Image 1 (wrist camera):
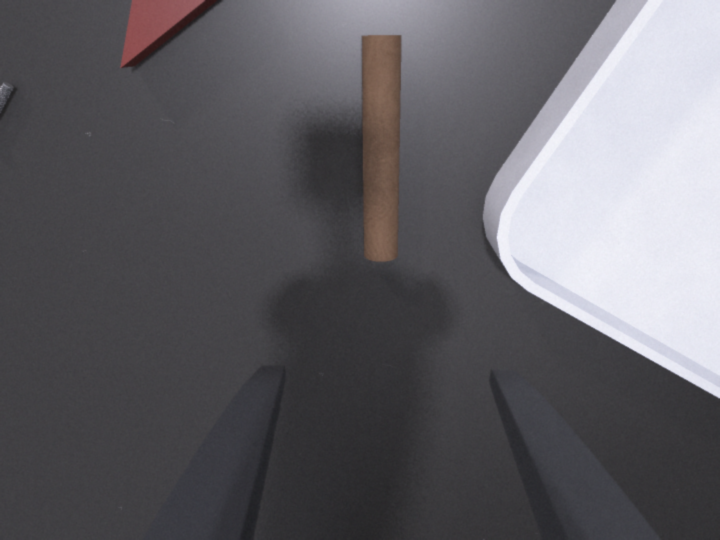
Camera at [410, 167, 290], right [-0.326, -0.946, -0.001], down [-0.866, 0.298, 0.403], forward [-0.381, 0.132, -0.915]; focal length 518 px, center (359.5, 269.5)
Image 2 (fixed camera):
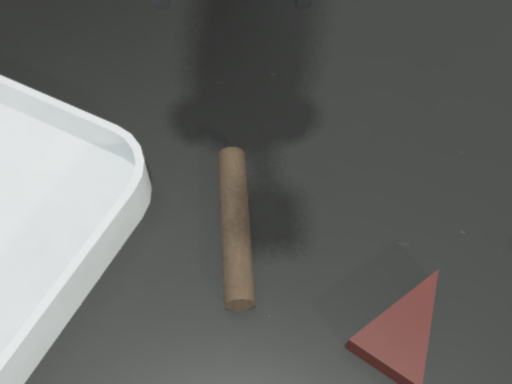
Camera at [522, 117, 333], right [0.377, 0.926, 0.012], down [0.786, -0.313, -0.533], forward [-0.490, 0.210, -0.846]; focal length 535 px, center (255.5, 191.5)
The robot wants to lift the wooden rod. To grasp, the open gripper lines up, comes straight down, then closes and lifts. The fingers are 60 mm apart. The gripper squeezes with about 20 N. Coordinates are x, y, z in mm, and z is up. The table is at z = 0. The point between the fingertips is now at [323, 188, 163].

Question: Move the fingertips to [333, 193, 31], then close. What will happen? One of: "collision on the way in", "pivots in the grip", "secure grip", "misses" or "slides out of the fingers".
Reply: misses

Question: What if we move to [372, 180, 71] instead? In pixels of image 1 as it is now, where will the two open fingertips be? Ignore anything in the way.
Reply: [287, 145] and [431, 148]

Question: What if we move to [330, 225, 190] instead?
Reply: [122, 453] and [362, 457]

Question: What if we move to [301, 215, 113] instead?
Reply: [261, 360] and [410, 362]
